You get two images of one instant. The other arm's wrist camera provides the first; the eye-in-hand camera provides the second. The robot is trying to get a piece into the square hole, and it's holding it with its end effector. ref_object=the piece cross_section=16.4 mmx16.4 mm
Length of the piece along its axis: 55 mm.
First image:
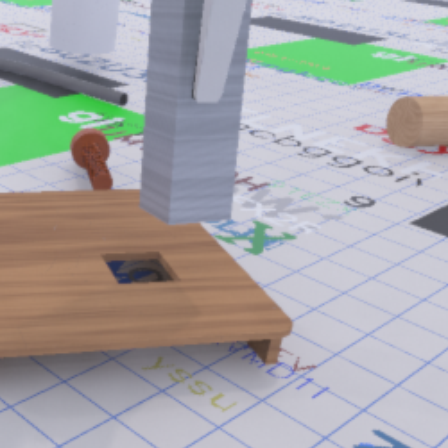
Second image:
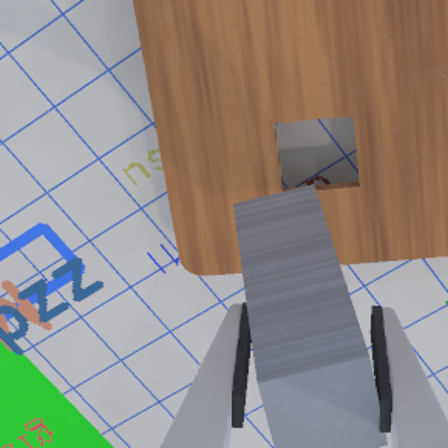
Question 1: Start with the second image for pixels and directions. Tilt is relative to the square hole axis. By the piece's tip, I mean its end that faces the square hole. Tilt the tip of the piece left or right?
Right
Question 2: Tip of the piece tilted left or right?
Left
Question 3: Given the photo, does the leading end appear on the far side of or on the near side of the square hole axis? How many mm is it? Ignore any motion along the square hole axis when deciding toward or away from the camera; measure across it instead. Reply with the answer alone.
7.3 mm to the far side
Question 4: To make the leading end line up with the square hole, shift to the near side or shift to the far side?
near side
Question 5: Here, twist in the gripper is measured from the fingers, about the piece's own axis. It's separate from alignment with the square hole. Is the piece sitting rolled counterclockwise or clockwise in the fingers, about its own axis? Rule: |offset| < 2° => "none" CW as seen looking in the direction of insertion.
counterclockwise
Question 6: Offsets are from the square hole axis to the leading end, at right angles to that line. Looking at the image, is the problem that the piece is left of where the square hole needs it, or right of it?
It's left of it.
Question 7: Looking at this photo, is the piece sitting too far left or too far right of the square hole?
It's sitting too far left.
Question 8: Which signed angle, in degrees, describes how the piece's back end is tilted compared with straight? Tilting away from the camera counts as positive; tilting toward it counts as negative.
-2.0°
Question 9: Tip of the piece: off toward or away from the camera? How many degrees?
Away, 2.0°
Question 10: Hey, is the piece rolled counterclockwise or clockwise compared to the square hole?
counterclockwise
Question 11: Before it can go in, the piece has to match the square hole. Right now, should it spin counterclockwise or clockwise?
clockwise
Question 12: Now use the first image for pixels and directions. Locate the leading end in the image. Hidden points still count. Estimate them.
(183, 213)
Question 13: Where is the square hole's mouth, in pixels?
(139, 267)
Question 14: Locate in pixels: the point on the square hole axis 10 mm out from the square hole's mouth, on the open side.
(144, 232)
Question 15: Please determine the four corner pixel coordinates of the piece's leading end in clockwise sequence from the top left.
(139, 207), (197, 202), (230, 219), (168, 225)
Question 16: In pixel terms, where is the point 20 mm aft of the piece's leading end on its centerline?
(189, 132)
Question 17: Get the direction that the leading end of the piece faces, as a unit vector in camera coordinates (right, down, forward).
[-0.01, 0.94, 0.33]
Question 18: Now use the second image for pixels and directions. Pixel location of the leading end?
(282, 229)
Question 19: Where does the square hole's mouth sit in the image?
(317, 155)
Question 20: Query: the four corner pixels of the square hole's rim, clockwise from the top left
(273, 123), (353, 116), (359, 186), (282, 193)
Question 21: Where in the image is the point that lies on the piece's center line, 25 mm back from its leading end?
(298, 299)
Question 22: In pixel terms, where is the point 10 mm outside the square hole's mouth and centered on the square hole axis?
(317, 177)
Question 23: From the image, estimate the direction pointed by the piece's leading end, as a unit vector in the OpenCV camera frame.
[-0.11, -0.34, 0.93]
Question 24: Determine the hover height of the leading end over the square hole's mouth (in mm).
18.7
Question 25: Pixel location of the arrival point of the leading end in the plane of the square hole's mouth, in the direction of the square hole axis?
(284, 184)
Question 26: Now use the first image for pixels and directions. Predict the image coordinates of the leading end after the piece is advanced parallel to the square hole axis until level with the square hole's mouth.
(173, 280)
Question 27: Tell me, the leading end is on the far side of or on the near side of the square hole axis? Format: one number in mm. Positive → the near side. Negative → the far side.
4.6
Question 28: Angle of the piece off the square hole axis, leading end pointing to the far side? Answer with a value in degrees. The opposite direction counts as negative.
-7.2
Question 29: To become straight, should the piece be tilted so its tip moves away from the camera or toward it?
It should be tilted so its tip moves away from the camera.
